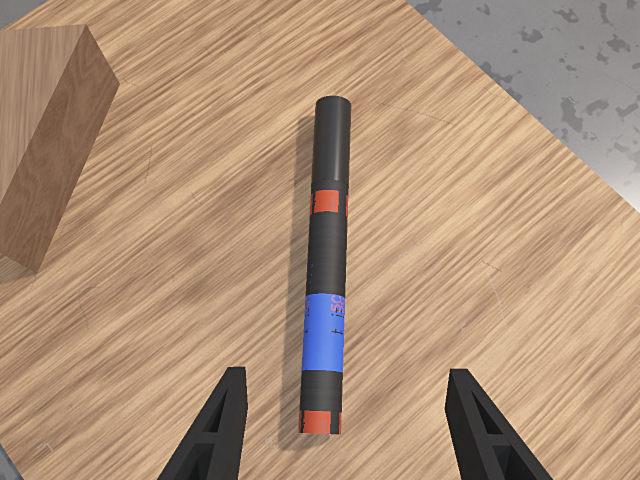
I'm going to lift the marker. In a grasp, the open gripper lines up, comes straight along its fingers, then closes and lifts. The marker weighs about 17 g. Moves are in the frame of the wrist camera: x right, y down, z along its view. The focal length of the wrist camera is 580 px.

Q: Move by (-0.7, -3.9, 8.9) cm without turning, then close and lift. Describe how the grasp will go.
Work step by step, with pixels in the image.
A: Open fingertips: (256, 237) and (381, 238)
Their height above the table: 1.2 cm
Way in: clear.
The fingers overlap it by 1.2 cm from their tips.
Width at the pads: 1.5 cm
Once gripped, the pads press on it head-on.
Weight: about 17 g
Center of mass: (327, 253)
The pads can hold that.
Answer: It's held firmly, and lifts cleanly.
